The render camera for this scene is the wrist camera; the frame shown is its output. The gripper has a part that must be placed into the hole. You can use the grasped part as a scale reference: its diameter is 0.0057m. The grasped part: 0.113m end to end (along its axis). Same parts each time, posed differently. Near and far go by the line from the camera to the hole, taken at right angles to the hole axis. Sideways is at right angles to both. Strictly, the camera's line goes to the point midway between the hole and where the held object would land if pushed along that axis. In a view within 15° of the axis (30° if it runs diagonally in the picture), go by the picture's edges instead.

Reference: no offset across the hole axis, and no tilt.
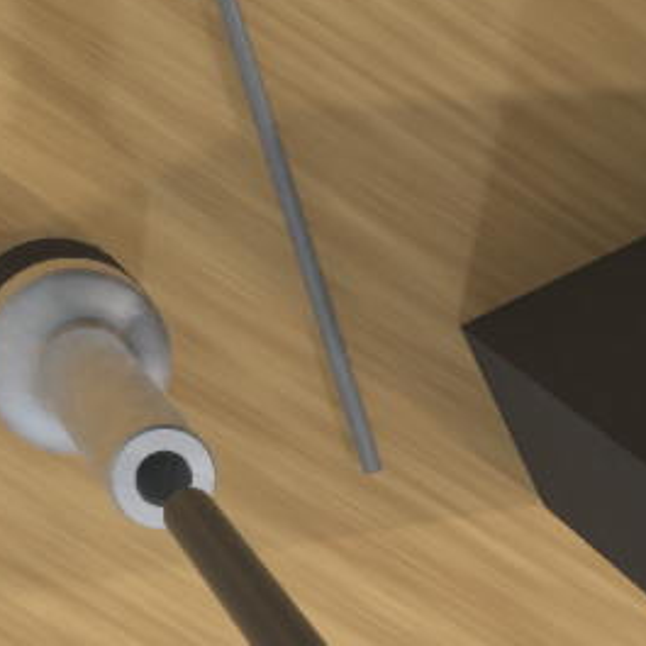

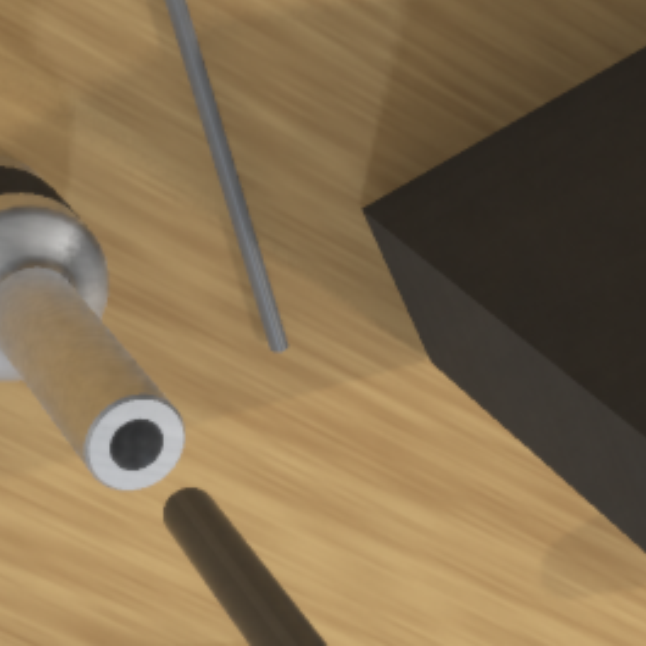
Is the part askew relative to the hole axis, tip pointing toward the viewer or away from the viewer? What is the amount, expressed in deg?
Away, 11.9°

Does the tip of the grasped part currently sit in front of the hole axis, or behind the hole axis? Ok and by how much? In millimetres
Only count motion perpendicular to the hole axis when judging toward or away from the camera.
In front, 0.1 mm
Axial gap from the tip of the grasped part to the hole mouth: 13.4 mm

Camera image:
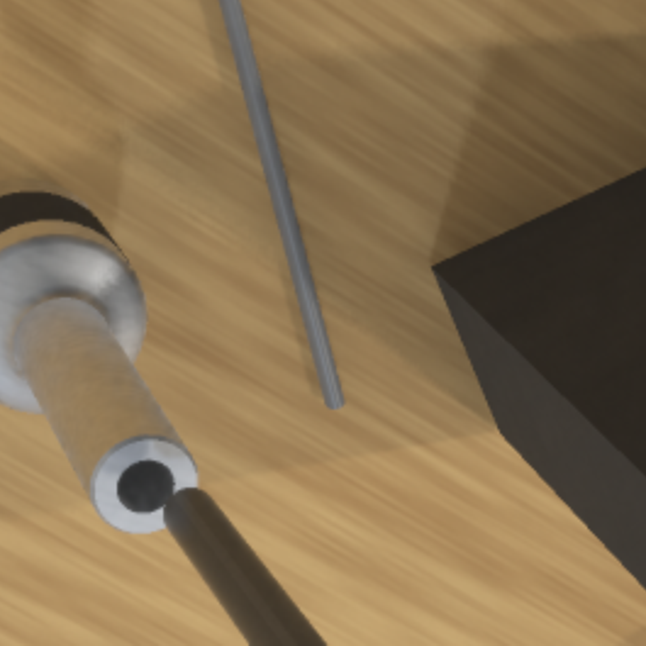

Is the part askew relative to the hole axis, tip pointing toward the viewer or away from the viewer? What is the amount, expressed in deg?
Away, 8.7°
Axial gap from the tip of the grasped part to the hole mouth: 5.2 mm

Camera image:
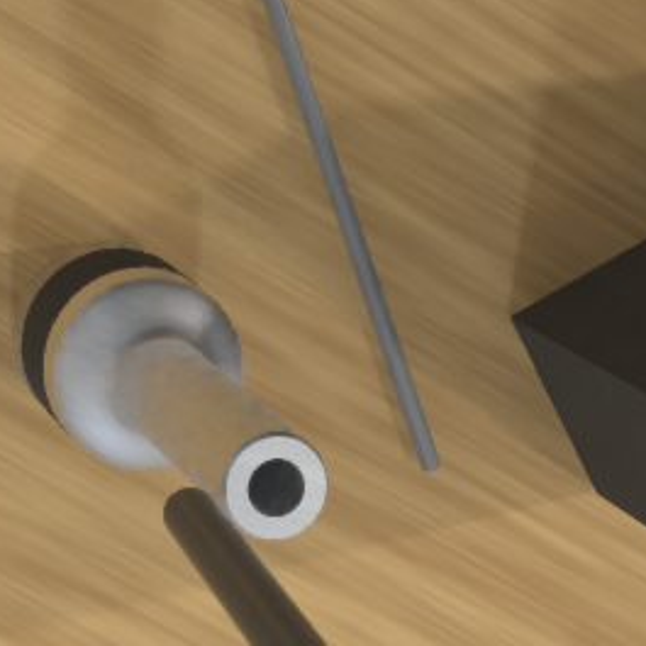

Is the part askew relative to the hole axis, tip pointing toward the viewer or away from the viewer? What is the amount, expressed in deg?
Away, 2.4°

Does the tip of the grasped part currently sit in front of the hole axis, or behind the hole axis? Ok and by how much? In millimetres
In front, 6.7 mm
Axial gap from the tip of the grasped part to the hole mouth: 2.7 mm

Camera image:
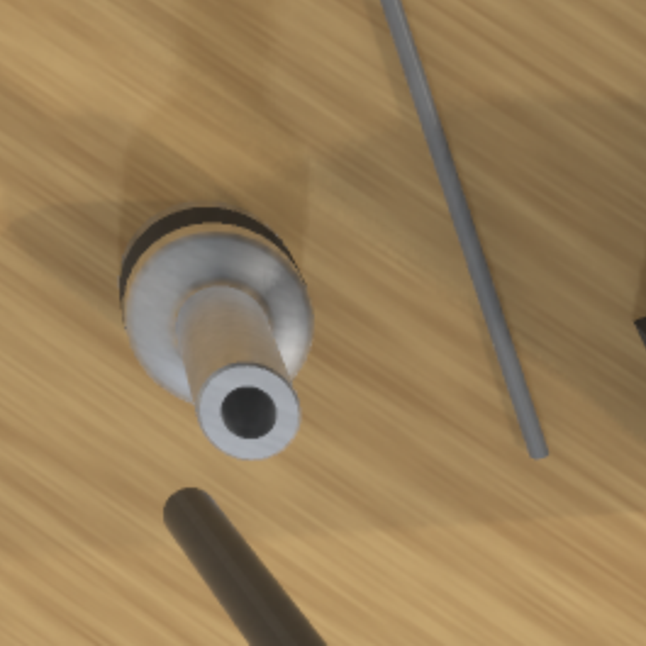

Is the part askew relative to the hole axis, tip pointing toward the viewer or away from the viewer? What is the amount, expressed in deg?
Toward, 4.8°
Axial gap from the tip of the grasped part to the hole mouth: 30.2 mm

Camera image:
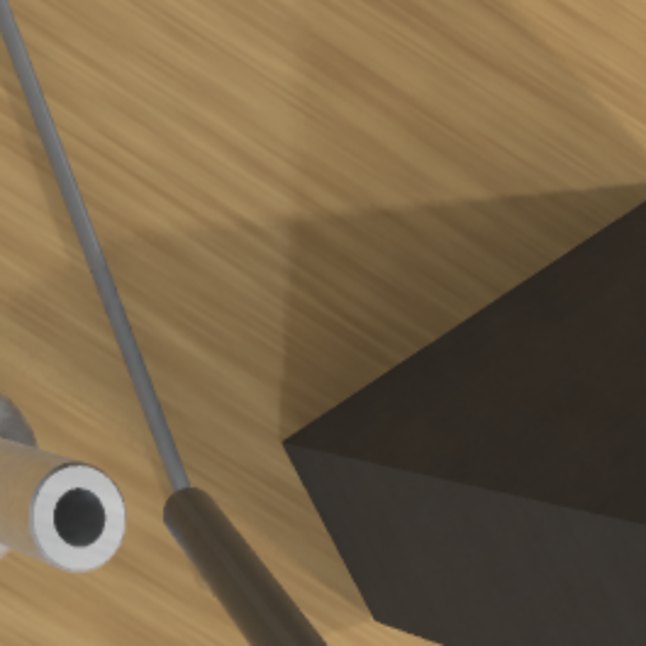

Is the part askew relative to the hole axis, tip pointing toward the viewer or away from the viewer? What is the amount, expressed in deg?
Away, 5.8°

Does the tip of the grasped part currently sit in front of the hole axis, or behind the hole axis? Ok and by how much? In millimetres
Behind, 2.6 mm
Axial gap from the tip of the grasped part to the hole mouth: 18.2 mm

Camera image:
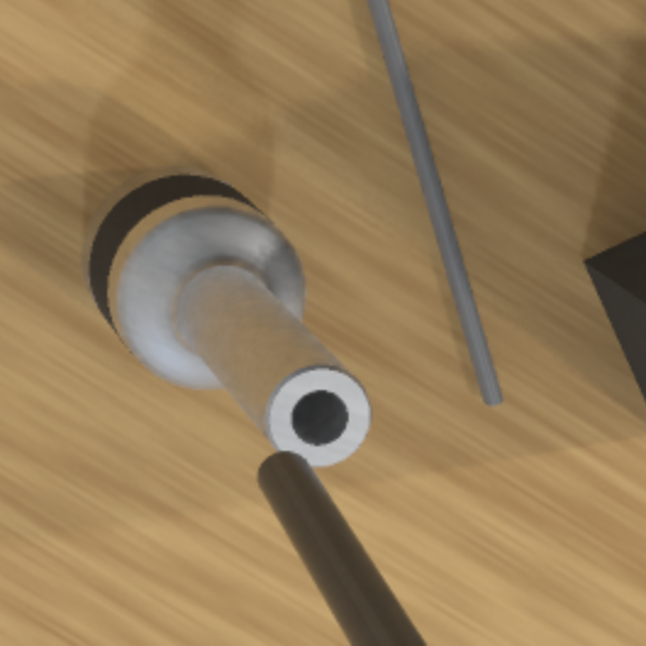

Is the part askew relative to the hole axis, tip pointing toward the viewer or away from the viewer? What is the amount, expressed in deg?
Away, 3.7°
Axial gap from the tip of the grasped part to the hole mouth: 11.5 mm

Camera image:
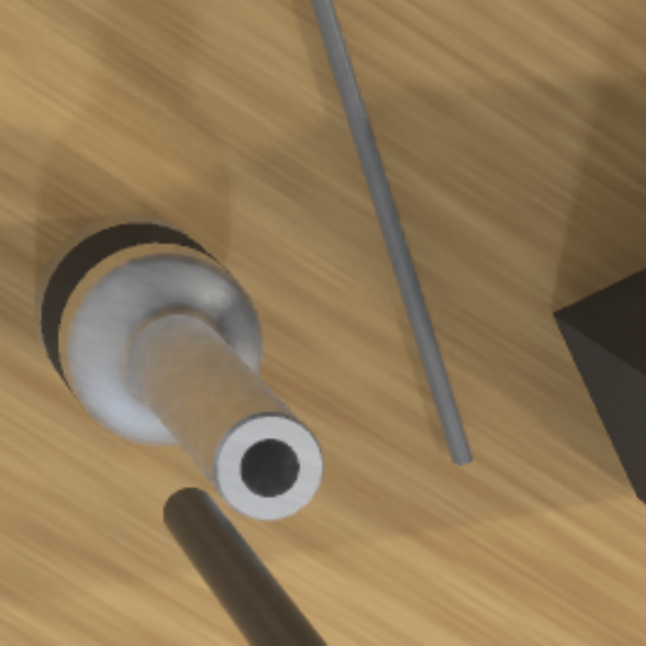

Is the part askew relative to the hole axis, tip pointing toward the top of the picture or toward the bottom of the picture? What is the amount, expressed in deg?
0.0°

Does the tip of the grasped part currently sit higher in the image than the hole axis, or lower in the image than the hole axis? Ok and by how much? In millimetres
Lower, 3.8 mm
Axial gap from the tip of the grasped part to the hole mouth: 2.4 mm
